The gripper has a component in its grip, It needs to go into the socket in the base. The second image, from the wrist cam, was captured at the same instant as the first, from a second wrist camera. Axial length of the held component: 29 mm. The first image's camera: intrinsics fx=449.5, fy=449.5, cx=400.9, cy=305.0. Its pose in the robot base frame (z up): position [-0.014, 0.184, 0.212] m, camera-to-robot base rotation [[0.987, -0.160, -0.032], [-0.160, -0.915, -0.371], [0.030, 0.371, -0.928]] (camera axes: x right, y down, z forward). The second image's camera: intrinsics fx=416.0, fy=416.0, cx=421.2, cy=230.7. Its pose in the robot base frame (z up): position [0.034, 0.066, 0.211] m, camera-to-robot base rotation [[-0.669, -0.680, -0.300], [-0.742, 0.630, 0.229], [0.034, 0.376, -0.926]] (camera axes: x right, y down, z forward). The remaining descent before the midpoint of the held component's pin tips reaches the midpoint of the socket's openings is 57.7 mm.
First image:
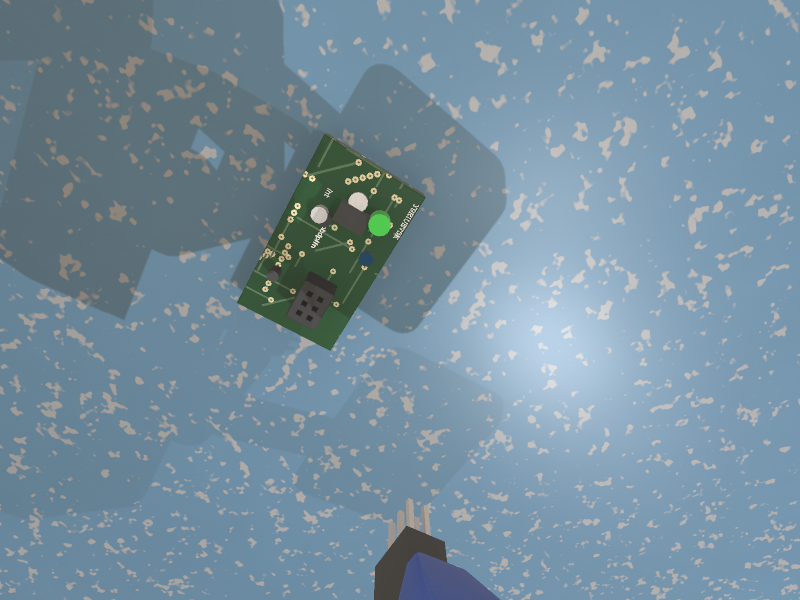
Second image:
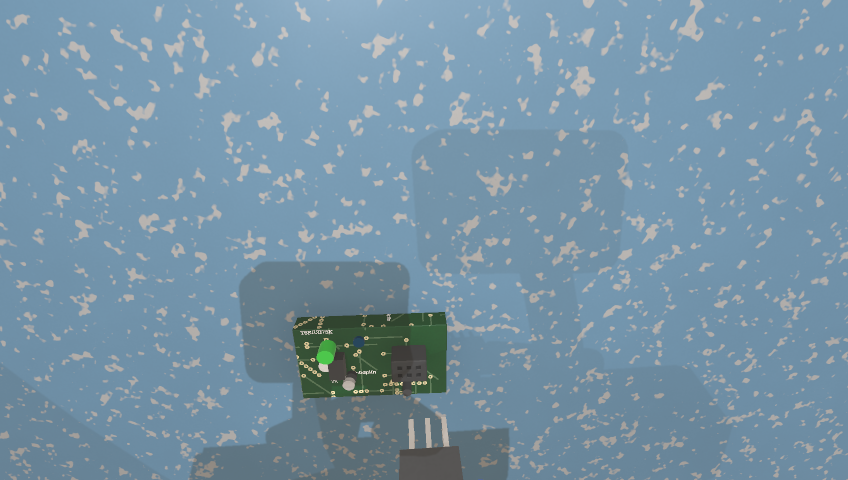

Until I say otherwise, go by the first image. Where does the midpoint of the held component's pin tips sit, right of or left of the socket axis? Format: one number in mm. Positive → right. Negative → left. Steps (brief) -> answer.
Tip at x=408, y=515, socket at x=309, y=306
Gap along the axis ≈ 57.7 mm
Pushed straight in, it lands at x=400, y=370
Its miss has a component of 98.8 px right
Scale that way ≈ 3.24 px/mm
Offset = 98.8 / 3.24 = 30.5 mm
Answer: 30.5

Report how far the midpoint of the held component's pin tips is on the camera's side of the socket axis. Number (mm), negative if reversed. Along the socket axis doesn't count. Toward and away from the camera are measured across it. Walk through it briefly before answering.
The first image: tip at x=408, y=515, socket at x=309, y=306
The second image: tip at x=427, y=425, socket at x=409, y=371
Let g be the gap along the axis, d the offset away from the first image's camera, and s the offset to the right in the first image
s ≈ 30.5 mm
In the first image it looks 31.3 mm out along the axis: 0.4 g + 0.88 d - 0.25 s = 31.3
In the second image it looks 11.2 mm out along the axis: 0.65 g - 0.3 d - 0.69 s = 11.2
Solving: g = 57.9 mm, d = 17.9 mm
Answer: -17.9

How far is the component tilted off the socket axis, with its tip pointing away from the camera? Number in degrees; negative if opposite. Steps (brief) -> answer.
If it were straight, the component would be seen about 47° from end-on
It's seen about 46° from end-on
Its rear end leans 47 - 46 = 1° towards the camera, so its tip points away from the camera
Answer: 1

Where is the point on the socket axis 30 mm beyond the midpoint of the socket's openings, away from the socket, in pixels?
x=289, y=353

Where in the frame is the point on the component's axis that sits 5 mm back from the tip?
x=408, y=536

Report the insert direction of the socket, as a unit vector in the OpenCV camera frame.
[-0.03, -0.37, 0.93]

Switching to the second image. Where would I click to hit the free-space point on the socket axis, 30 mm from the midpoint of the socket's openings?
x=409, y=438

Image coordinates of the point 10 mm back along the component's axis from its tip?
x=430, y=467

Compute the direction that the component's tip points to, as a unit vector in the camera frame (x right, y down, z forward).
[-0.04, -0.39, 0.92]

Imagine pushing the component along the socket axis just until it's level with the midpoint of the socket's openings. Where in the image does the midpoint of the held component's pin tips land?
x=419, y=290
